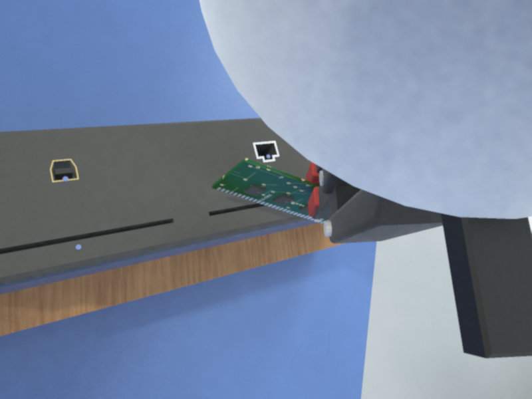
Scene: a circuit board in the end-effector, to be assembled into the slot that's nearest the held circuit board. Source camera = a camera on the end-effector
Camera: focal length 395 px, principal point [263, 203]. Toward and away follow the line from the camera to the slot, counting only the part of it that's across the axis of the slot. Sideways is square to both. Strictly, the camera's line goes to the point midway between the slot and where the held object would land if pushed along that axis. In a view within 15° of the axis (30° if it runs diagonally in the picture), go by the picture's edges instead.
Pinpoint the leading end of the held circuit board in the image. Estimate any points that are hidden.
[287, 211]
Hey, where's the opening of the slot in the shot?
[280, 201]
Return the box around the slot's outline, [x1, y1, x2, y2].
[211, 189, 337, 215]
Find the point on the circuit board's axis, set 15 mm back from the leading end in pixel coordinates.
[304, 203]
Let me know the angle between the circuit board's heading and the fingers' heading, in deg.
26.9°
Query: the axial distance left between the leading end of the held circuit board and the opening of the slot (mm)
11.0 mm
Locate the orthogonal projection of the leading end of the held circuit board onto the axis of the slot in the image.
[290, 195]
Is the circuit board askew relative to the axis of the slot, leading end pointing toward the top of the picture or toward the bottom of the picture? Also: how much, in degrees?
0.0°
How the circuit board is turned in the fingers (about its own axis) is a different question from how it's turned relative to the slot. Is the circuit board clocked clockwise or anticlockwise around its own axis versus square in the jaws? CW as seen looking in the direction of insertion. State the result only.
Clockwise
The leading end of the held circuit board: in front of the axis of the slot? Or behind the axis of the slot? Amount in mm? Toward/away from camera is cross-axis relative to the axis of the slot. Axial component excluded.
In front, 5.7 mm
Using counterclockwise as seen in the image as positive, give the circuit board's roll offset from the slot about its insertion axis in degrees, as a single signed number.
-26.2
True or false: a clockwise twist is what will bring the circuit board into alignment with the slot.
False
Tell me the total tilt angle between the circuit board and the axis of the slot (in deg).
0.0°
